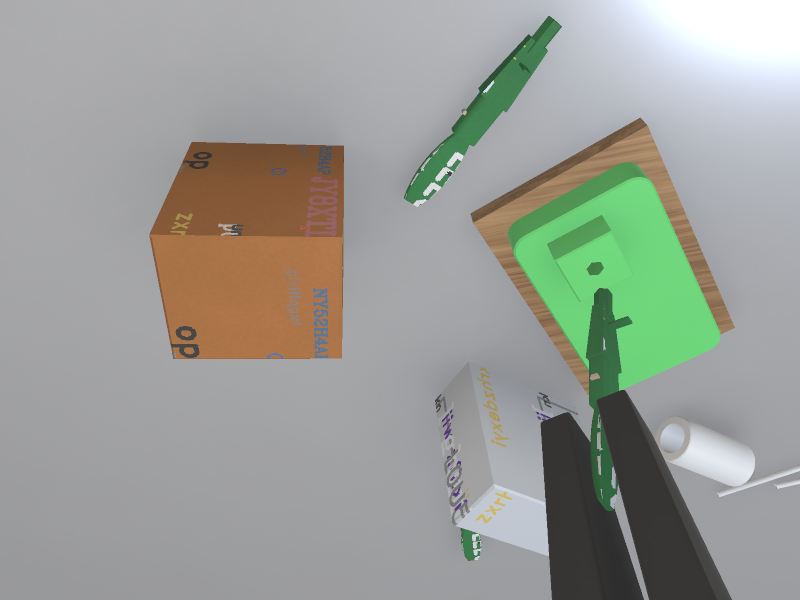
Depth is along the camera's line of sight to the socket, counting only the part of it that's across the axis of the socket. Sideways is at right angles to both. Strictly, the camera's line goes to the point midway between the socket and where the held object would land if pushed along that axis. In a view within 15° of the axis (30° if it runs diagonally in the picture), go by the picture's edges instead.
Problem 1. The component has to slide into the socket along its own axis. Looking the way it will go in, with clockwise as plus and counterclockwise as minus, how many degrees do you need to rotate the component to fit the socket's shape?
+7°
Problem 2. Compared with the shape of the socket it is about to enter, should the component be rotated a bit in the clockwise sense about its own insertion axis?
Yes
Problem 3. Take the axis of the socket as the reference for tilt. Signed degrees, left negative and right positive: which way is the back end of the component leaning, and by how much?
-17°
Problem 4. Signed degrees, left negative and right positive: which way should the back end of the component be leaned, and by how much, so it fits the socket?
+17°
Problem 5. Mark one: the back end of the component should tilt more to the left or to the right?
right
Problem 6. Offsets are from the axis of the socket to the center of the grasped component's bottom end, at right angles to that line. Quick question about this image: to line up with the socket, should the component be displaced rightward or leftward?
It should be displaced rightward.
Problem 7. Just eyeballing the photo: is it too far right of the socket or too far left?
It's too far left.
